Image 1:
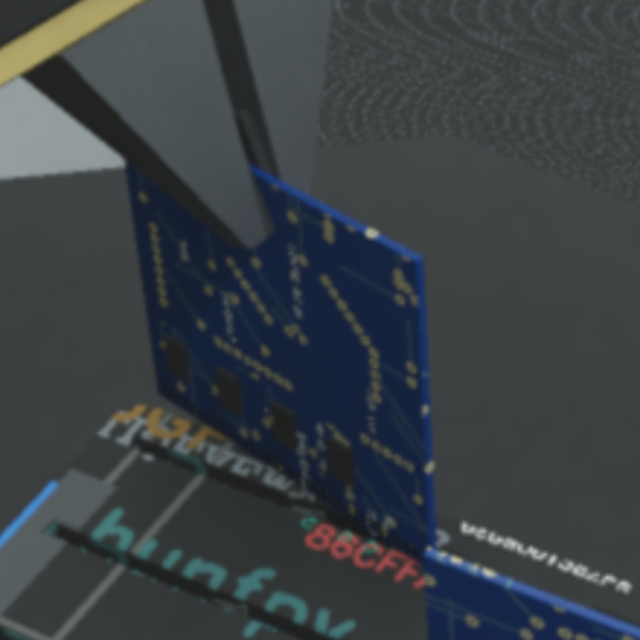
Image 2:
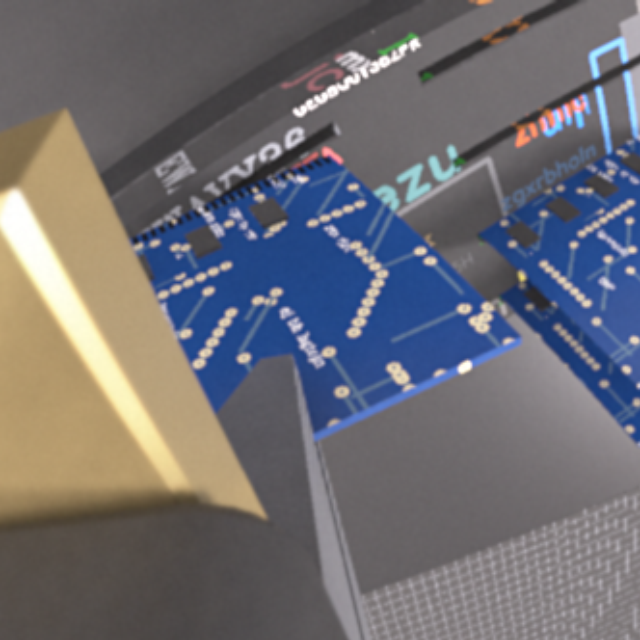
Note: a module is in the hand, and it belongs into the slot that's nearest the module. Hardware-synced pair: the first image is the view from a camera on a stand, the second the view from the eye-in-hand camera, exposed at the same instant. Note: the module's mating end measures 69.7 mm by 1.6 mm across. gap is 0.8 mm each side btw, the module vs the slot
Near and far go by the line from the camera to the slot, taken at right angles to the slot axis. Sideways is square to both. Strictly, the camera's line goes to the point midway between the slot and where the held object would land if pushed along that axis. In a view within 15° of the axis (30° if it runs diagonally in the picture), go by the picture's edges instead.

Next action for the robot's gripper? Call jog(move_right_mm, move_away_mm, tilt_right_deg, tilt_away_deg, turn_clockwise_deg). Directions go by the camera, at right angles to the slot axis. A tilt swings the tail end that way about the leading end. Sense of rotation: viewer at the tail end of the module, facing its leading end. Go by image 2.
jog(2.9, 3.3, 0, 0, -13)
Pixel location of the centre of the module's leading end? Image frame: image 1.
[290, 476]
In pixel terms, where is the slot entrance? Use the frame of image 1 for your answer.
[292, 500]
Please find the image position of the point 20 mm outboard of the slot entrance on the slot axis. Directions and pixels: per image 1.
[284, 420]
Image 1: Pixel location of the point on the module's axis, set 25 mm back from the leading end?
[280, 375]
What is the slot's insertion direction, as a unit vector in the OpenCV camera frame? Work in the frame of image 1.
[0.15, 0.75, 0.64]
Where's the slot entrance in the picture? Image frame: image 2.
[198, 219]
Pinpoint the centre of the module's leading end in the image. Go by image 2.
[182, 217]
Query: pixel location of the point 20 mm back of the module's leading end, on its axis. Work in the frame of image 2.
[207, 262]
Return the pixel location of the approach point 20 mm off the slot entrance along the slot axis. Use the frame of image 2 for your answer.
[224, 263]
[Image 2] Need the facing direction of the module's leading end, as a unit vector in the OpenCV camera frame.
[-0.37, -0.70, 0.61]
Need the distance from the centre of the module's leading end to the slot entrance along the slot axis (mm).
2
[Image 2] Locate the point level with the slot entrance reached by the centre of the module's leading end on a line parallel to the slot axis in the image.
[180, 214]
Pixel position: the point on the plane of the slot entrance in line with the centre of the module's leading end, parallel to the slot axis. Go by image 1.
[291, 483]
